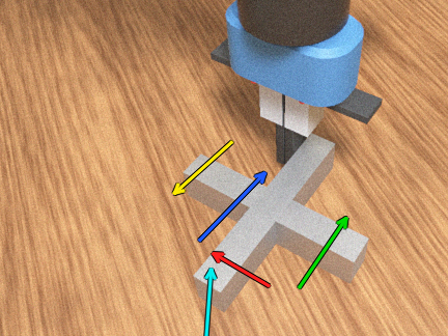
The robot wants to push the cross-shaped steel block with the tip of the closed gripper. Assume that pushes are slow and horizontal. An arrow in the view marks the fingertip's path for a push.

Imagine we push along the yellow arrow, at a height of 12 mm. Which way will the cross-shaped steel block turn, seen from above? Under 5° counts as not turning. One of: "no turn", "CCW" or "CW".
CCW
